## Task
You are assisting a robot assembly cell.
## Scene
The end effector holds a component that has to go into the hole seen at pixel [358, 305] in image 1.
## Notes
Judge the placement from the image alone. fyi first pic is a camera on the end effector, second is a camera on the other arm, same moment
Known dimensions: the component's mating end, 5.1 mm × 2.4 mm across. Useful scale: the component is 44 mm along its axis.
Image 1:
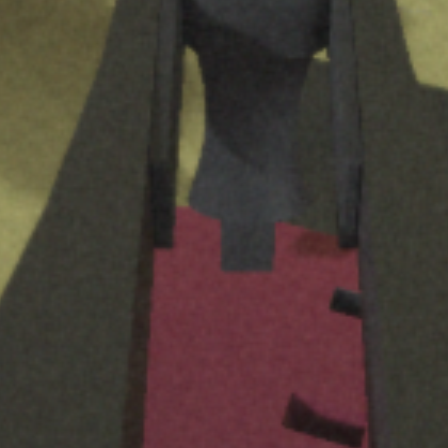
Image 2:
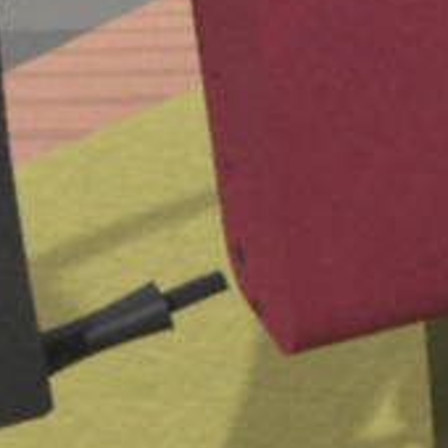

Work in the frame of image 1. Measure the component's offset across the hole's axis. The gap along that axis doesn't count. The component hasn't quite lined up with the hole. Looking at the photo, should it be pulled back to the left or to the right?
It should be pulled back to the right.

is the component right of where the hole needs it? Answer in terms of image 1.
no

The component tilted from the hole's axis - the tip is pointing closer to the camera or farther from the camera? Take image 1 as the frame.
Closer

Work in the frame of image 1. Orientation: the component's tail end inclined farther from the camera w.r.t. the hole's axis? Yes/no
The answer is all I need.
Yes

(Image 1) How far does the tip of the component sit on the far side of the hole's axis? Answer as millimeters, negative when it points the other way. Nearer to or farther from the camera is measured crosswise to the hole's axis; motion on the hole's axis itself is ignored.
0.8

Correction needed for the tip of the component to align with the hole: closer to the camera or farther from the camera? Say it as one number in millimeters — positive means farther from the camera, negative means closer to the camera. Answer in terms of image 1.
-0.8

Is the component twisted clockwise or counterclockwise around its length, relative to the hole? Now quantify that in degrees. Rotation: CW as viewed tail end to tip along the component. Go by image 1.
18° counterclockwise

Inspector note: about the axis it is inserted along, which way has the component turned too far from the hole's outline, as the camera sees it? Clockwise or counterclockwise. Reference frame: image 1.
counterclockwise

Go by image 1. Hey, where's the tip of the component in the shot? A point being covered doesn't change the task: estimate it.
(247, 263)

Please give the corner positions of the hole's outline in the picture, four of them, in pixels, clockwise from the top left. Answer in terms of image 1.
(336, 287), (388, 301), (382, 324), (329, 309)

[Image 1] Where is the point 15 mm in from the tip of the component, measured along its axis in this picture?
(251, 139)

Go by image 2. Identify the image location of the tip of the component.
(223, 279)

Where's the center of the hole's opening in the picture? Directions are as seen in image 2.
(240, 256)

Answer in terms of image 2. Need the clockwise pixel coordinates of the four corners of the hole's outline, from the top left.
(234, 241), (244, 254), (246, 271), (236, 258)

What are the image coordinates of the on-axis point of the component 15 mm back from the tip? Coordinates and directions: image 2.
(106, 328)

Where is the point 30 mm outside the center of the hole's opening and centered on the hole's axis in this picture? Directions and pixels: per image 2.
(5, 307)

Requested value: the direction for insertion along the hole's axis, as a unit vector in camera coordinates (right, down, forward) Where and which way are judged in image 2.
[0.90, -0.19, 0.40]

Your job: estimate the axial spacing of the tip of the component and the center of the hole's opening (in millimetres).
4.7

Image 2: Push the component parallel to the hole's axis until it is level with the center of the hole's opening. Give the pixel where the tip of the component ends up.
(260, 270)

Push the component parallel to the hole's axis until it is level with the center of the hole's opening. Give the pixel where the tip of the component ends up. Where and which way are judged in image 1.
(247, 292)

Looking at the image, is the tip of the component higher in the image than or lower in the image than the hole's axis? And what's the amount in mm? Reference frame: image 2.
2.4 mm lower

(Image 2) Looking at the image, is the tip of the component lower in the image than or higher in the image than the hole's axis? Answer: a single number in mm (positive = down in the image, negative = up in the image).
2.4
